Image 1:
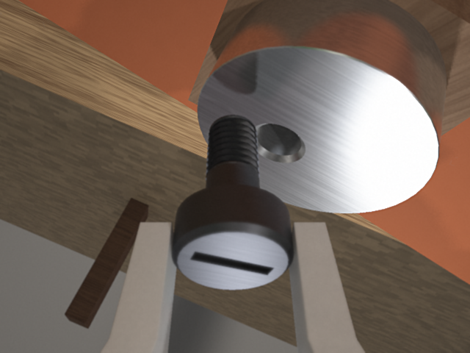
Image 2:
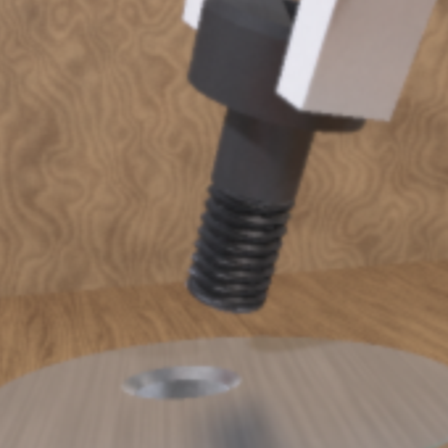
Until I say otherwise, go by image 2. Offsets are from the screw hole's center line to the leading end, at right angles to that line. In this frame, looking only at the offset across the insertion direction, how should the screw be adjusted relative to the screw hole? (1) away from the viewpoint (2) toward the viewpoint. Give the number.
2
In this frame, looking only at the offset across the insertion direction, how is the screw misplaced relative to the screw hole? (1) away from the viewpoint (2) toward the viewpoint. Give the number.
1
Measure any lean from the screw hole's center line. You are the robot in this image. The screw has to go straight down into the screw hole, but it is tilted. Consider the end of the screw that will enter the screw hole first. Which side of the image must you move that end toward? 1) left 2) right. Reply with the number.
2
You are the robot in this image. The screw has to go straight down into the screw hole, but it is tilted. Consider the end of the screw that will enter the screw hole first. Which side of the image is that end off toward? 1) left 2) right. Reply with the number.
1
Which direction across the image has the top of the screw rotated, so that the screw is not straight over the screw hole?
Right
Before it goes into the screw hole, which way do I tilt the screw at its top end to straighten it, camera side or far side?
Far side
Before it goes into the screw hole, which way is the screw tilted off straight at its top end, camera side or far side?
Camera side
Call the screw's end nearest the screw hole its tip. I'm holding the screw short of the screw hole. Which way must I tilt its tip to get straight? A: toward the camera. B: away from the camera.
A
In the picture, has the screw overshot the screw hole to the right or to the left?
It has overshot to the right.
